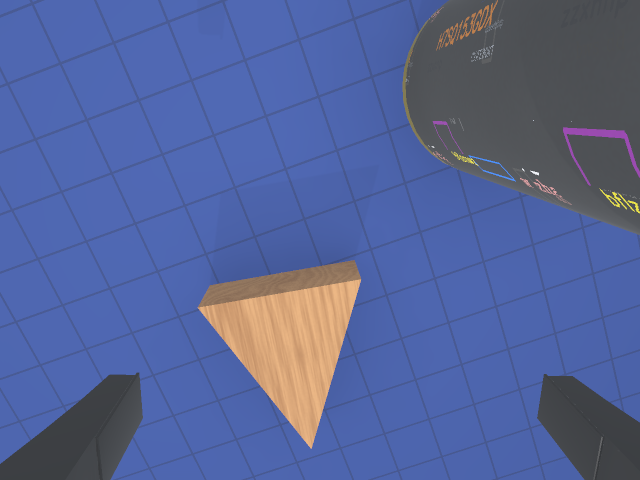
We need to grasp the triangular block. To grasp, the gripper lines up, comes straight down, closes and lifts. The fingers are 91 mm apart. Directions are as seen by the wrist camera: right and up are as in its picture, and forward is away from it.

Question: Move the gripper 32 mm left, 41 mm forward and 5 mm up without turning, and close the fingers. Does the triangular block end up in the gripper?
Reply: Yes
